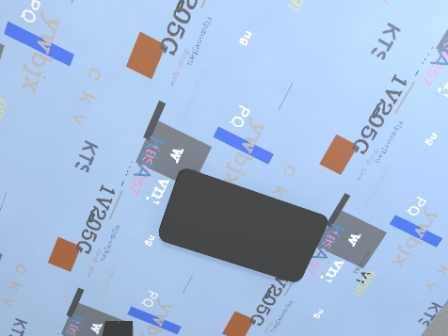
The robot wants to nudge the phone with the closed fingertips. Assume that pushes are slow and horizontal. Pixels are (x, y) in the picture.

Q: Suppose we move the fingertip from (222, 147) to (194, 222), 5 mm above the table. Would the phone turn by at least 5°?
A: Yes.
